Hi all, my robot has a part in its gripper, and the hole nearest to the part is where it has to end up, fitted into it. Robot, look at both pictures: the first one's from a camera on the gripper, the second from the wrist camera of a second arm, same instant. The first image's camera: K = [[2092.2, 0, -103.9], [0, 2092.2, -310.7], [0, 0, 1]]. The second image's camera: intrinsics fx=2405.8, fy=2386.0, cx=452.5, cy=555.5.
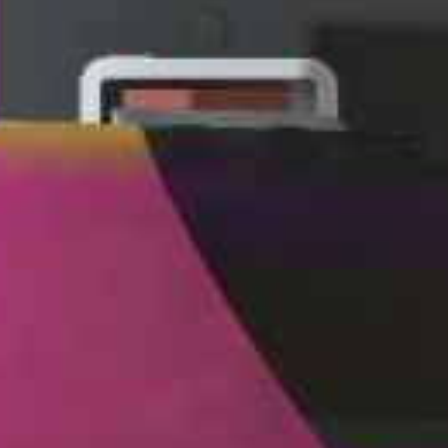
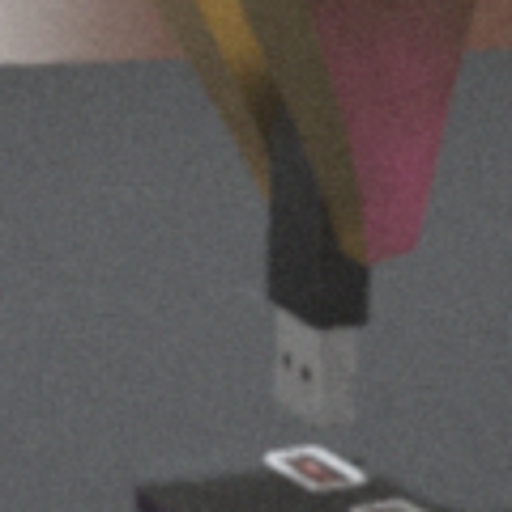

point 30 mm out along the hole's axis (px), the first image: [277, 270]
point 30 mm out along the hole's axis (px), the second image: [309, 215]
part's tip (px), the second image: [312, 412]
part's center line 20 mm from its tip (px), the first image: [292, 236]
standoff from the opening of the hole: 7 mm
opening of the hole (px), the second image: [315, 469]
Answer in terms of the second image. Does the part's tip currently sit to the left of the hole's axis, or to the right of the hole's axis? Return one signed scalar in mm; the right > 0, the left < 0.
0
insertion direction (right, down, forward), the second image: [0.00, 0.94, 0.34]
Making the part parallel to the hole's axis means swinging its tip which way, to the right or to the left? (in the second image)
right
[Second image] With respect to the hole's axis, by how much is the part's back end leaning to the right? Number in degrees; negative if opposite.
+3
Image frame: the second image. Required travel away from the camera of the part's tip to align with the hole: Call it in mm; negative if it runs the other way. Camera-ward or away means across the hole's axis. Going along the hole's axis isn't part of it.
0
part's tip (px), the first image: [221, 151]
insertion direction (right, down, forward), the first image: [0.05, -0.01, 1.00]
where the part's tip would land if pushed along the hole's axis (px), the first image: [208, 123]
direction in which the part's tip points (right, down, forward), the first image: [0.00, 0.03, 1.00]
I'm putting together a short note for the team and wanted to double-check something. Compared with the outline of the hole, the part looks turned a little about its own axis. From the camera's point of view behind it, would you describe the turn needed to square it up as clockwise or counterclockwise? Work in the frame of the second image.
Counterclockwise
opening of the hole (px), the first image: [208, 119]
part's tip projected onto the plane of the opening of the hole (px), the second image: [313, 469]
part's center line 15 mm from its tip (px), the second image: [317, 286]
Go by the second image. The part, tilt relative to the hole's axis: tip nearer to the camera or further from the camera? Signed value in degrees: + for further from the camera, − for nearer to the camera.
+2
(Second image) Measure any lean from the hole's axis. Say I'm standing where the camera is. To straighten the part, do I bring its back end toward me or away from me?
Away
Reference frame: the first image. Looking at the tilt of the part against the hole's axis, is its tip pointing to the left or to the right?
left
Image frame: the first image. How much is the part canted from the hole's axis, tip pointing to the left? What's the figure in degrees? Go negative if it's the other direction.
+3
